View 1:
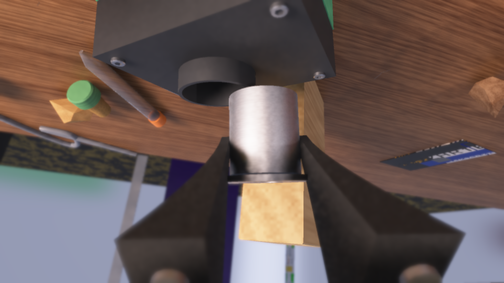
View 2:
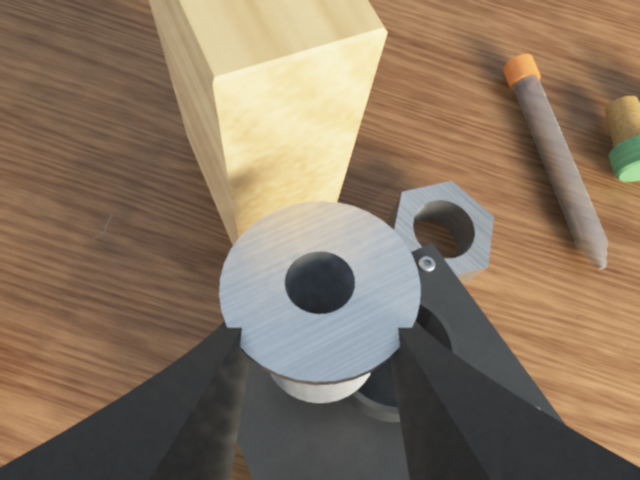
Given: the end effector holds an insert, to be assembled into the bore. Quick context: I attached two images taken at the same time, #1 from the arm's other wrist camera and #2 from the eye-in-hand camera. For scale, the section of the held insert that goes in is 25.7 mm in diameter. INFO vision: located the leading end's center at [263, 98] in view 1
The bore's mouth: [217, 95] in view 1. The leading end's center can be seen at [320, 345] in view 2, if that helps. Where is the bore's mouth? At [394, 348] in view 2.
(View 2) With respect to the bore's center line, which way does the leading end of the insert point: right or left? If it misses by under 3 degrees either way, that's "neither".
neither
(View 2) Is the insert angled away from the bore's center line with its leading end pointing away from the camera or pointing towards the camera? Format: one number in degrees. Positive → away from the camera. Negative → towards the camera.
0
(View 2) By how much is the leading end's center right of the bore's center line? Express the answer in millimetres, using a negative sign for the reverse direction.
-16.9
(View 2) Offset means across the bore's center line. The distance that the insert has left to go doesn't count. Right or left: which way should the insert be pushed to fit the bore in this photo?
It should be pushed to the right.
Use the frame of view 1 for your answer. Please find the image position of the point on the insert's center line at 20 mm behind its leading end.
[264, 150]
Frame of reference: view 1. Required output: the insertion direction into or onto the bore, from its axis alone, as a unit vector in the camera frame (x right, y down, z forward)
[-0.02, -0.98, 0.17]
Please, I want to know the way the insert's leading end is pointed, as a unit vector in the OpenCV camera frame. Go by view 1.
[-0.02, -0.98, 0.17]
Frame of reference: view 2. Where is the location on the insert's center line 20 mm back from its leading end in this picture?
[319, 309]
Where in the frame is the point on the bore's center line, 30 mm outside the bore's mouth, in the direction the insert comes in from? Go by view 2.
[416, 290]
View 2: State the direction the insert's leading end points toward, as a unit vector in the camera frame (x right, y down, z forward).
[0.00, 0.53, 0.85]
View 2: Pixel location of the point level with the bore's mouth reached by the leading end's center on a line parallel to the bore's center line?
[320, 347]
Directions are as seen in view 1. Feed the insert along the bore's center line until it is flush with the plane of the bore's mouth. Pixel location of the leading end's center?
[263, 94]
